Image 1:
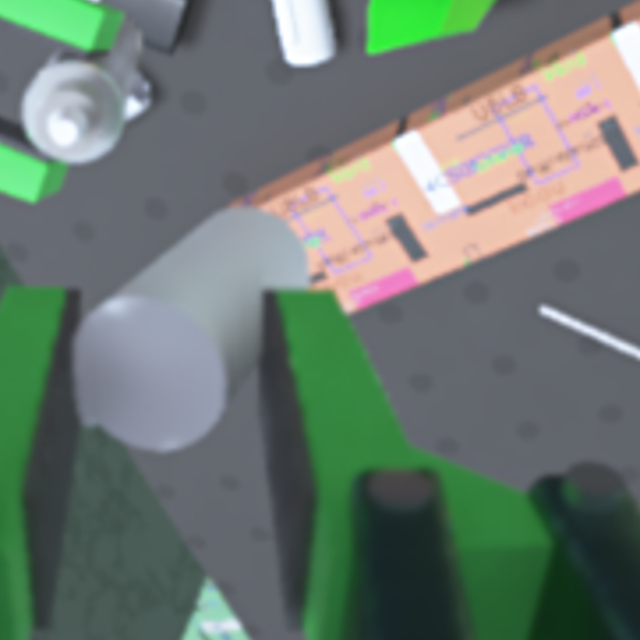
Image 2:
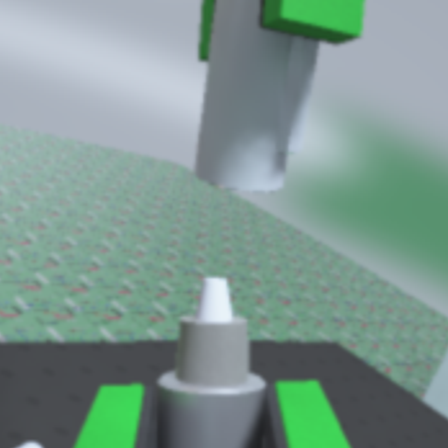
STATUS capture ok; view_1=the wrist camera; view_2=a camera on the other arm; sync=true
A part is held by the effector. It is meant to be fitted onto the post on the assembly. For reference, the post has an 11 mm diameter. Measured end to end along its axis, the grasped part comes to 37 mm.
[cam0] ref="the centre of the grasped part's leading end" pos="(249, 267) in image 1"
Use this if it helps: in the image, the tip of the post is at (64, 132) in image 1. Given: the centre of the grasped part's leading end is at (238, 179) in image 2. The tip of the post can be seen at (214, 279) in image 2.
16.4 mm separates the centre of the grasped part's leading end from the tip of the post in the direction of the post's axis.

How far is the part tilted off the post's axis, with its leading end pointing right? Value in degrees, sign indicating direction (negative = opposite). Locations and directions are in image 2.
-6.4
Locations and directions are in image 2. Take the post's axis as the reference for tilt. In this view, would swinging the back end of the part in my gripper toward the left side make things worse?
No
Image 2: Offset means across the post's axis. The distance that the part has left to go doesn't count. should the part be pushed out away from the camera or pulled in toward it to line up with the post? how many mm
pulled in toward the camera, 28.8 mm
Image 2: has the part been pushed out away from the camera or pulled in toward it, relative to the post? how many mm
pushed out away from the camera, 28.8 mm
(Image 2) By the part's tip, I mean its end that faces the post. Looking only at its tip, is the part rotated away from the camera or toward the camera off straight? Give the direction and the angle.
Away from the camera, 18.9°
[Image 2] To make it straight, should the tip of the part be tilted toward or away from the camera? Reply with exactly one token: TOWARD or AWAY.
TOWARD
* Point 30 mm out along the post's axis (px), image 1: (38, 187)
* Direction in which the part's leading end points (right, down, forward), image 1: [0.38, -0.28, 0.88]
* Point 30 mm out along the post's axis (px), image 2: (219, 74)
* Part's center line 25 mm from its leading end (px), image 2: (258, 43)
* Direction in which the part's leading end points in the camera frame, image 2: [-0.12, 0.87, 0.48]
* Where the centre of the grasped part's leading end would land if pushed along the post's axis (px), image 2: (235, 269)
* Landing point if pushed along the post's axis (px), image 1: (241, 229)
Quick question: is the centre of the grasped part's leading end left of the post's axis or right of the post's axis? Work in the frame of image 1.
Right
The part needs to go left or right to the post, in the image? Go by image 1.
Left
